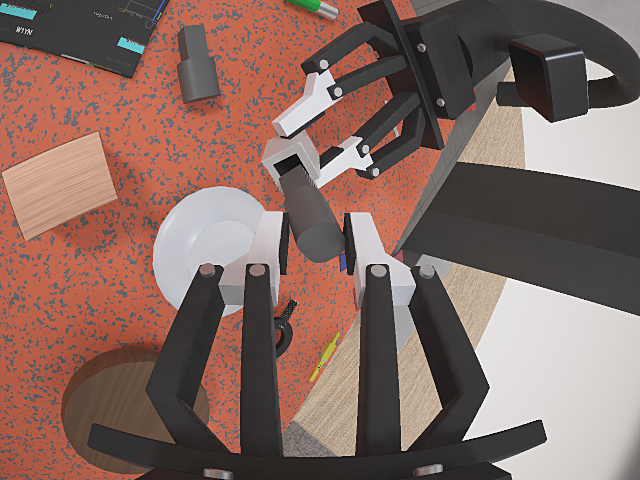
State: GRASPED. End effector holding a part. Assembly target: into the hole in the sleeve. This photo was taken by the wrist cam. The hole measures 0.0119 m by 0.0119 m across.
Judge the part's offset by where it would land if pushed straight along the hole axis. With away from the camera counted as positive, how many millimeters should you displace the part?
-3.4 mm

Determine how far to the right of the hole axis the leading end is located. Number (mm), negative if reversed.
2.4

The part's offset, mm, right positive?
2.4 mm

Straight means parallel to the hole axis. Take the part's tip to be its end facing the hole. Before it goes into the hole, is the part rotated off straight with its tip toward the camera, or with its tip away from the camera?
It's rotated with its tip toward the camera.

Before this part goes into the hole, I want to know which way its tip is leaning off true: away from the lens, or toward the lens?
Toward the lens

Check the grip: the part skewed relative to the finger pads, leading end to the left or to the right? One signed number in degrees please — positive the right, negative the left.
-15.4

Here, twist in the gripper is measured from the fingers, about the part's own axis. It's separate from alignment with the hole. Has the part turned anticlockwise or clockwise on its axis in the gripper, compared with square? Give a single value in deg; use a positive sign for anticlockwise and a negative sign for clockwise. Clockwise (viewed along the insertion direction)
29.9

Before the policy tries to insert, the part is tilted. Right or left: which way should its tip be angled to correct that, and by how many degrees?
Right, 15.4 degrees

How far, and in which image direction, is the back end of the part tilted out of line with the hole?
15.4° to the right

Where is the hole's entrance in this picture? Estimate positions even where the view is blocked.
[291, 169]

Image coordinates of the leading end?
[295, 179]

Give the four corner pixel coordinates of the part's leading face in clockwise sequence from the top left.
[279, 177], [300, 164], [311, 180], [291, 193]

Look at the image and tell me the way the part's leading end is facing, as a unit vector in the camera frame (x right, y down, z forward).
[-0.27, -0.69, 0.67]

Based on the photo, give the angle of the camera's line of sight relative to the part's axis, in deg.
36.2 degrees

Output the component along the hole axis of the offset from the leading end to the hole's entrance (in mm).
2.3 mm

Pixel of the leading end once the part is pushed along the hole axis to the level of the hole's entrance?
[295, 176]
